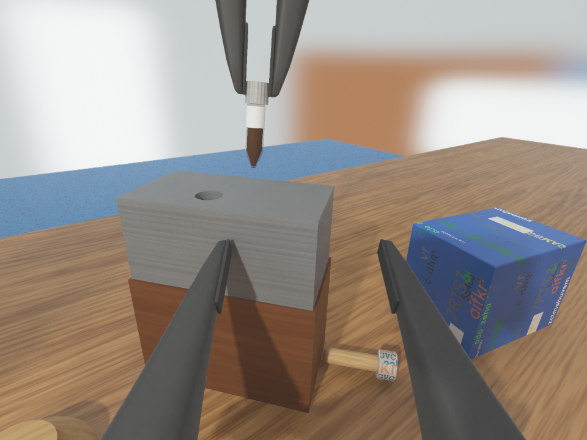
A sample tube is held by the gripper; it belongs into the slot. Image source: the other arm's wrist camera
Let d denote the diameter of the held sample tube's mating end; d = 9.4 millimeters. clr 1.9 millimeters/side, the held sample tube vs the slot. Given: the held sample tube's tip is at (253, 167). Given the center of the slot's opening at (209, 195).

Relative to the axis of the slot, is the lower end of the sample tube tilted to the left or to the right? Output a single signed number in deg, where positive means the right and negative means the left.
-4

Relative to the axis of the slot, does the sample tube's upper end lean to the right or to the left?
Right

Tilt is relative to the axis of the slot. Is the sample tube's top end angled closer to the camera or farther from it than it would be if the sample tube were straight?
It's angled farther from the camera.

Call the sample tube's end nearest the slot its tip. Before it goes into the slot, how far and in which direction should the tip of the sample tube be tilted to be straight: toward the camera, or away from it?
5° away from the camera

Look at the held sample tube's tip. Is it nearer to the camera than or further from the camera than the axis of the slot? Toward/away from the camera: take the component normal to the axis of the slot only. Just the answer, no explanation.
Further

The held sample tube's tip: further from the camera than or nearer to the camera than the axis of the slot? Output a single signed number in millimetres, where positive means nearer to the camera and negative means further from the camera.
-22.4

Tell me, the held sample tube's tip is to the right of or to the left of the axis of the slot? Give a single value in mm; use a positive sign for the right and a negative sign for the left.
22.5

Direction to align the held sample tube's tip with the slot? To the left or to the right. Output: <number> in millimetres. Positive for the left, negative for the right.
22.5

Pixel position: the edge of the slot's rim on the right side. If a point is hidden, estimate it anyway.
(223, 194)

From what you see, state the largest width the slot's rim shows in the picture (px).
29

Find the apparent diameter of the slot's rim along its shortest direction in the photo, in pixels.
9

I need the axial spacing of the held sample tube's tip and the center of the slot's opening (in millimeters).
7.2

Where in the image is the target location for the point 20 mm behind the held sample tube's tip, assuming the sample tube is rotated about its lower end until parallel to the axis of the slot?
(252, 129)

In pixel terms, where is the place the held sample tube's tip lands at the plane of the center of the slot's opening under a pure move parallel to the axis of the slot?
(253, 180)
